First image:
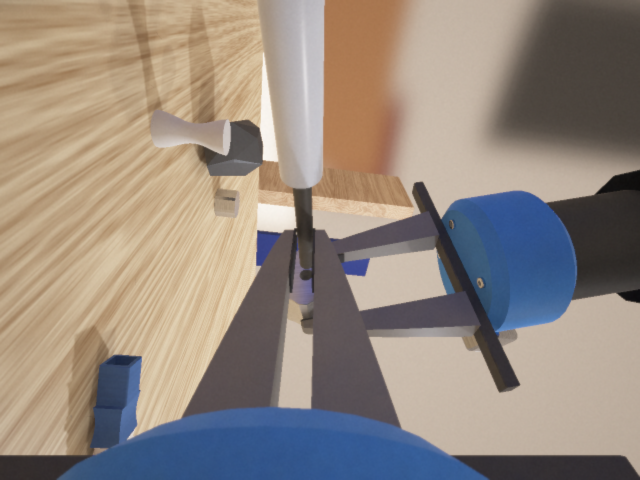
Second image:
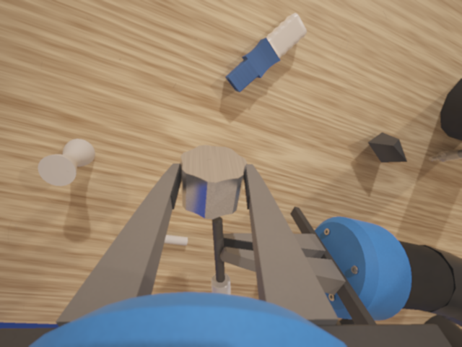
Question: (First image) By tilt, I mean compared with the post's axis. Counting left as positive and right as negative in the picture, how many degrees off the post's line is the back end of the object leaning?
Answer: -6°

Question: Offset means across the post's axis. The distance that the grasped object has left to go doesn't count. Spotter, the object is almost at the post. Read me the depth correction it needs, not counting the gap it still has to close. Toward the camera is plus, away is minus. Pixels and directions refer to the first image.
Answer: +2.7 mm

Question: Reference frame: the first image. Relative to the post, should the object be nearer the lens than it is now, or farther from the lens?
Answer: Nearer

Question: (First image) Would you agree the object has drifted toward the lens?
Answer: No

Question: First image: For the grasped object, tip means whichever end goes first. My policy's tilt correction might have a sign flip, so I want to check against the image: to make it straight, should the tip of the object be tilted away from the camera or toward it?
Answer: The tip should be tilted toward the camera.

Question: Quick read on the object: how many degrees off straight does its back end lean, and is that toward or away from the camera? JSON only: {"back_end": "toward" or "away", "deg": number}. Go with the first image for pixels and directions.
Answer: {"back_end": "toward", "deg": 7}

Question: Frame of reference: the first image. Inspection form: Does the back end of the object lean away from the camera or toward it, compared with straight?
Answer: The back end leans 7° toward the camera.
